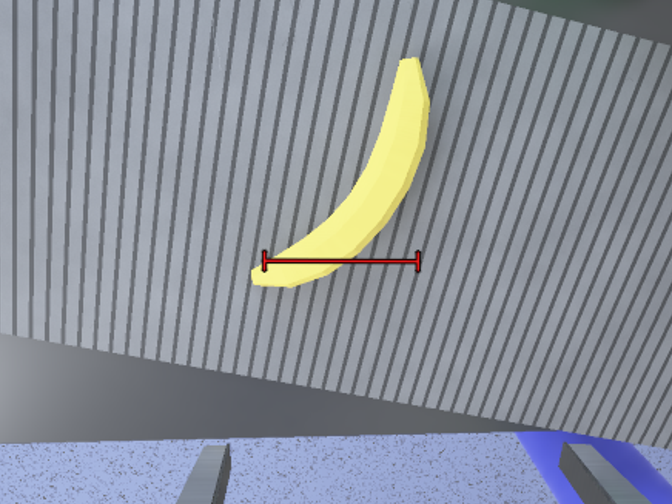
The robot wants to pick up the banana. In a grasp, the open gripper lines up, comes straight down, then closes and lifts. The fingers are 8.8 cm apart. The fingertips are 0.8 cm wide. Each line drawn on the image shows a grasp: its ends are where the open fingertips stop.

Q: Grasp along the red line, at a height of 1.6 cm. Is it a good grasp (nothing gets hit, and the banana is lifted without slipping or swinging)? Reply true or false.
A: false
